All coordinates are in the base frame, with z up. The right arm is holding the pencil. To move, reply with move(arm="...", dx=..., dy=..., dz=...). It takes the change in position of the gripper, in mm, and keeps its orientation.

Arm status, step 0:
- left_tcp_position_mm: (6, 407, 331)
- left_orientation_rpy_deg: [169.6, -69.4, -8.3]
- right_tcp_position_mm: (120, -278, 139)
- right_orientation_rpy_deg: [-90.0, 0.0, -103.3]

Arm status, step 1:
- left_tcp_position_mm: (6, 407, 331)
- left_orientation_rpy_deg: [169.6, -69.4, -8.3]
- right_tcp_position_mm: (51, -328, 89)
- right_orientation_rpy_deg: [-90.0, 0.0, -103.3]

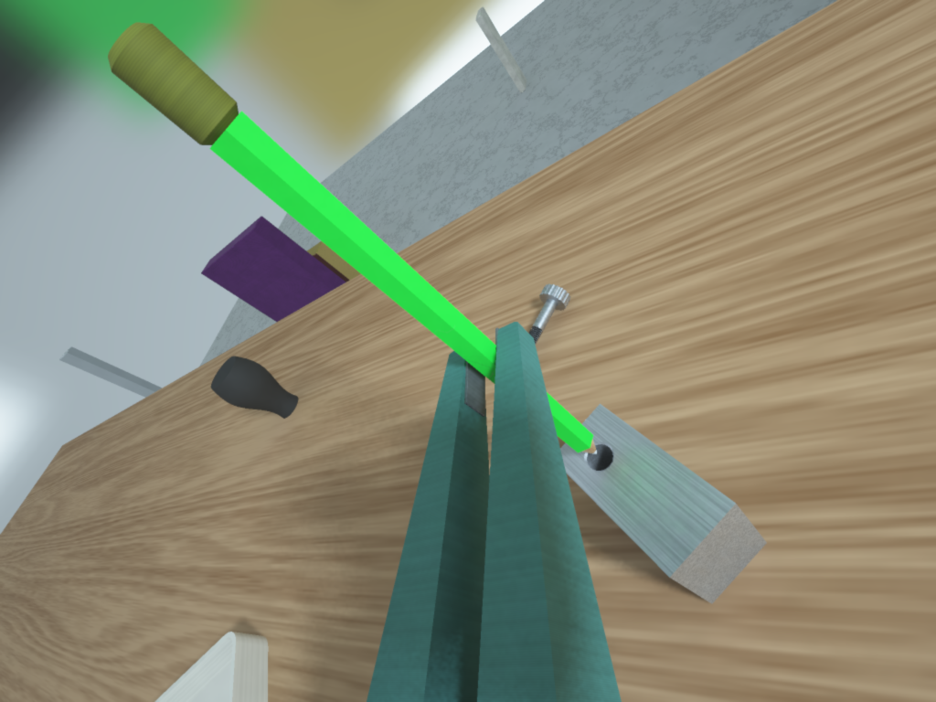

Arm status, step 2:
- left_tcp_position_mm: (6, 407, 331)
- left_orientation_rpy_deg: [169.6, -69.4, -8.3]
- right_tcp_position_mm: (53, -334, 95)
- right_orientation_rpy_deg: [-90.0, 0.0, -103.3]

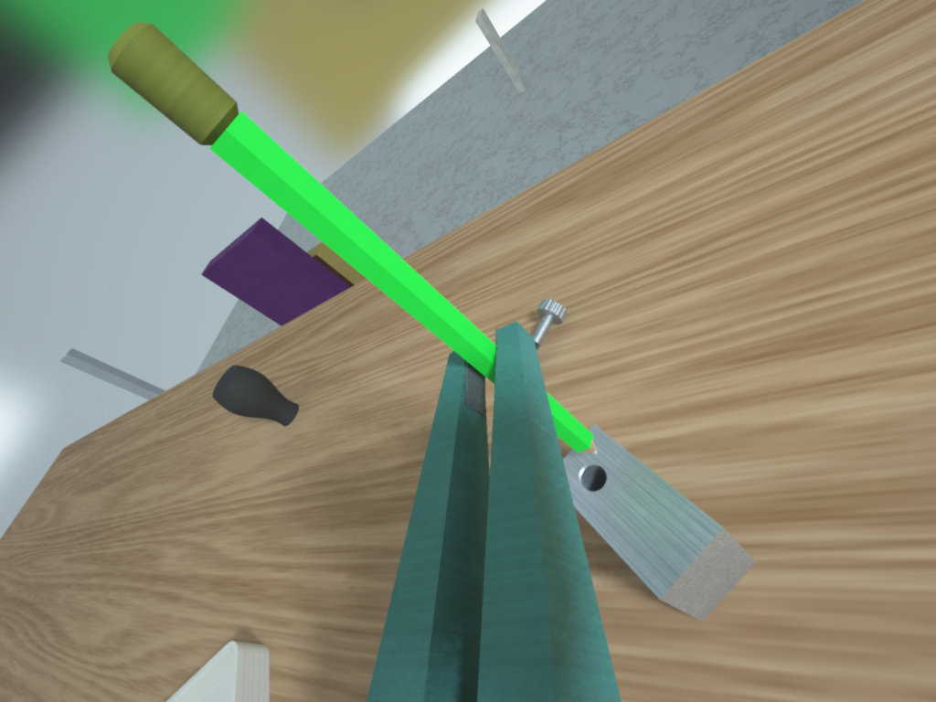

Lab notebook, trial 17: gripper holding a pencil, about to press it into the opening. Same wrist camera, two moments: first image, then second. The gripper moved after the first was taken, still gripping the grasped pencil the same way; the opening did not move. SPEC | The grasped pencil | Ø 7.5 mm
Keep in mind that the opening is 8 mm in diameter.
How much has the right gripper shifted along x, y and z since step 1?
(2, -6, 6)
